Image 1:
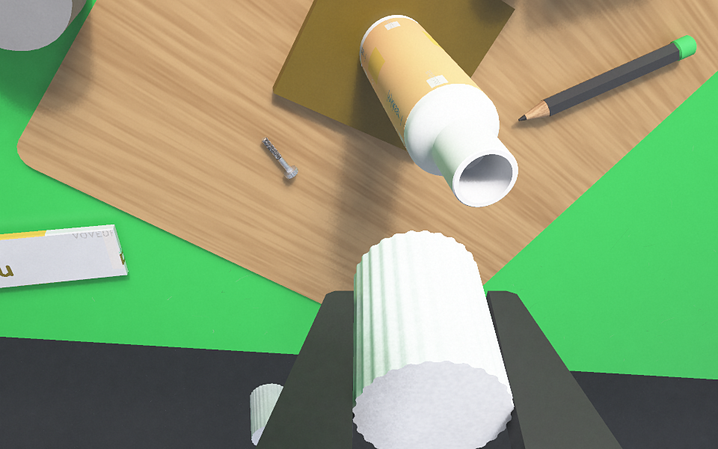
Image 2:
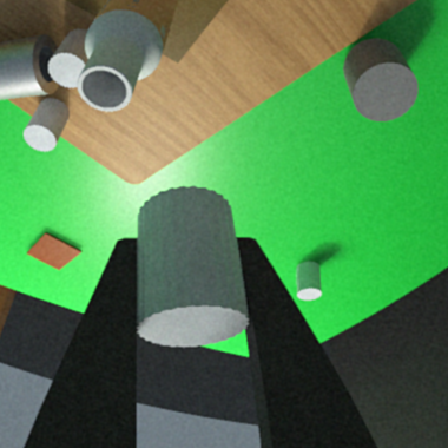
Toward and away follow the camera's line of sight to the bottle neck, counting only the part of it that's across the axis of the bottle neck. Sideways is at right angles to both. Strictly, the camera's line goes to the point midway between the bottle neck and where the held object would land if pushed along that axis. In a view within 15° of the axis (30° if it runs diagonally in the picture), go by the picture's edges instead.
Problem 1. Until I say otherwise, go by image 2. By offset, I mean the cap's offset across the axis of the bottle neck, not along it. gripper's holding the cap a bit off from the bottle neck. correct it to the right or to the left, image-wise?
to the left

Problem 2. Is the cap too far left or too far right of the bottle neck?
right

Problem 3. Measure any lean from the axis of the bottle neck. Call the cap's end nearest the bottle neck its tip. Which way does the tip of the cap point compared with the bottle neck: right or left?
Left

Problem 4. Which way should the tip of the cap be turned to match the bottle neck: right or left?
Right

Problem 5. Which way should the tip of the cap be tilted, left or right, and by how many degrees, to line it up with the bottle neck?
Right, 10 degrees
